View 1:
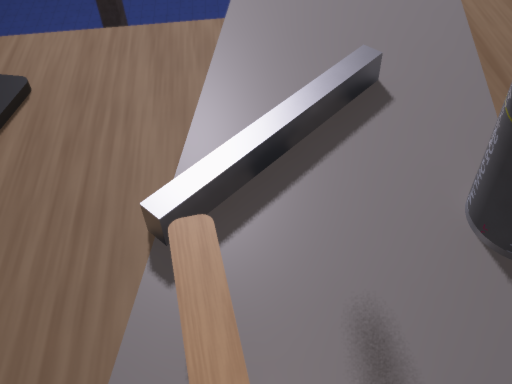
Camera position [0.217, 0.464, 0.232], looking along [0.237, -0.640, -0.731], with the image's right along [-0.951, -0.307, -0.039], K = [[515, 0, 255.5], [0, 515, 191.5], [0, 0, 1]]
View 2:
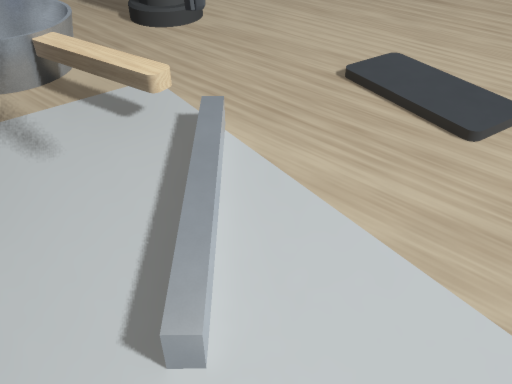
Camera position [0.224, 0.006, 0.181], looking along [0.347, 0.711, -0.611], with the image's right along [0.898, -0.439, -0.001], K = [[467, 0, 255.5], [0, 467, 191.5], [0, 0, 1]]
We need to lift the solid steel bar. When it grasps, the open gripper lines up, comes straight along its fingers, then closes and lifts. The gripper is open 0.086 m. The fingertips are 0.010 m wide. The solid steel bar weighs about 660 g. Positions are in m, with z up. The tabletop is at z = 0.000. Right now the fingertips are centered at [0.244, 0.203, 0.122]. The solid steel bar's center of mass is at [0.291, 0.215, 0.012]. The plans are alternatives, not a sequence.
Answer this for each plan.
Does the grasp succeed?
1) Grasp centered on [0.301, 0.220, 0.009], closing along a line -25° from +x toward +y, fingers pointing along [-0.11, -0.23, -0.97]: Yes.
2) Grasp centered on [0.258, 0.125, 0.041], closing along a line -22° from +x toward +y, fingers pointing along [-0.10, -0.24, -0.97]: No.
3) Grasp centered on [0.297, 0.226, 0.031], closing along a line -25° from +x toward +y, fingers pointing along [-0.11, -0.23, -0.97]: No.
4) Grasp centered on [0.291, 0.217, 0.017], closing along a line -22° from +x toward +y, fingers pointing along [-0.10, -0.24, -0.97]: Yes.
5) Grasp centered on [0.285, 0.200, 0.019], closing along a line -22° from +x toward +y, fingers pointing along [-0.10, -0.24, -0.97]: Yes.
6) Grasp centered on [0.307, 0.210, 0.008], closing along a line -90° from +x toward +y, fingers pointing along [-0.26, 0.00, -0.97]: No.
